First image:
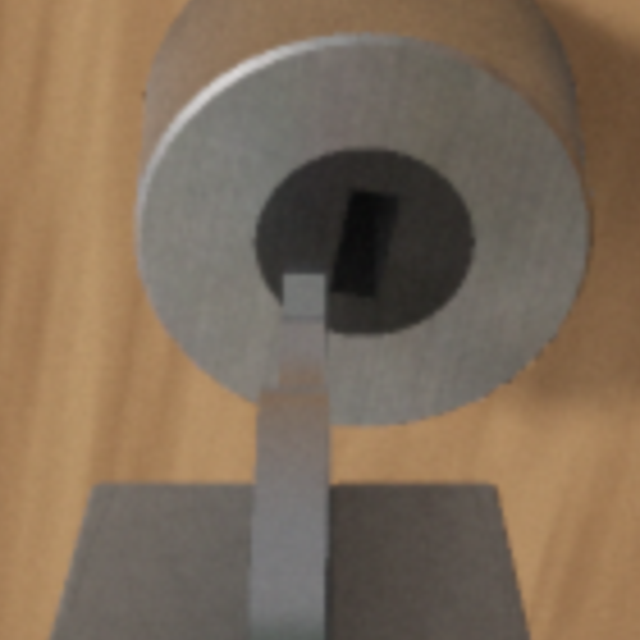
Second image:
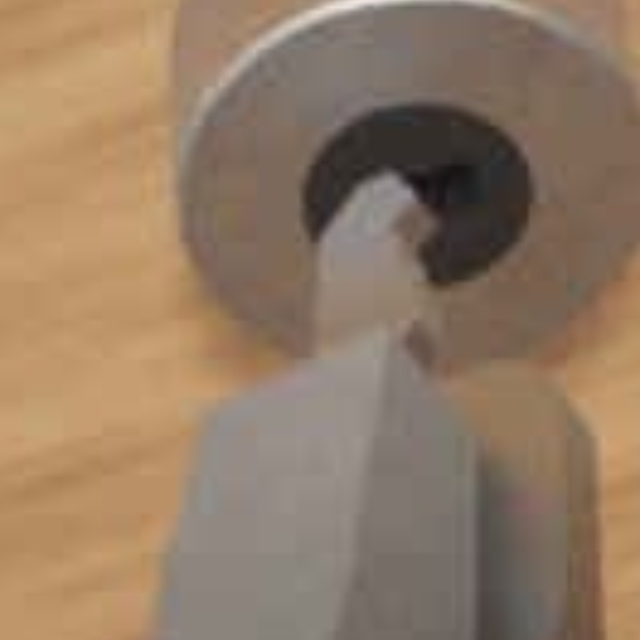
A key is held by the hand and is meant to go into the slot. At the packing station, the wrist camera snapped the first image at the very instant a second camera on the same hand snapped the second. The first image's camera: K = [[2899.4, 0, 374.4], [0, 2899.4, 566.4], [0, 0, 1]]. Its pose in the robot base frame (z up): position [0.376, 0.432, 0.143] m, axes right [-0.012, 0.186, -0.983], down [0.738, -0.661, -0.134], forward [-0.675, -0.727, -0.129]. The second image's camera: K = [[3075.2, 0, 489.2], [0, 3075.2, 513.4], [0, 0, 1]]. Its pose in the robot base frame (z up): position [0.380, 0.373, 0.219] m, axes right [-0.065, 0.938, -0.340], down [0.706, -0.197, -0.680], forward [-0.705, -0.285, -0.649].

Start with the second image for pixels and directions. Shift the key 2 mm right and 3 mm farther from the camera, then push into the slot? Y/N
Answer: No. Swing the key's rear end 5° right, pivoting on its leading end. Twist it 11° clockwise, as seen from its rear end. Then make that move, and guide it straight in.
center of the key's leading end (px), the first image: (305, 277)
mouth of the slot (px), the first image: (364, 244)
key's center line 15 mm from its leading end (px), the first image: (300, 458)
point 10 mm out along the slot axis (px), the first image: (367, 343)
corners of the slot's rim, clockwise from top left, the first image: (350, 187), (401, 195), (378, 298), (328, 291)
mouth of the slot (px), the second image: (417, 199)
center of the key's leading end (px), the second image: (386, 193)
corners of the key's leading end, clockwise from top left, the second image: (358, 185), (389, 170), (413, 201), (382, 216)
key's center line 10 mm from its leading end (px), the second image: (381, 318)
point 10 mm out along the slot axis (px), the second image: (432, 315)
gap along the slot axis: 3 mm
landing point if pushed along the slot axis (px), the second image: (382, 158)
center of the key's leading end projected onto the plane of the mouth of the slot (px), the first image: (305, 247)
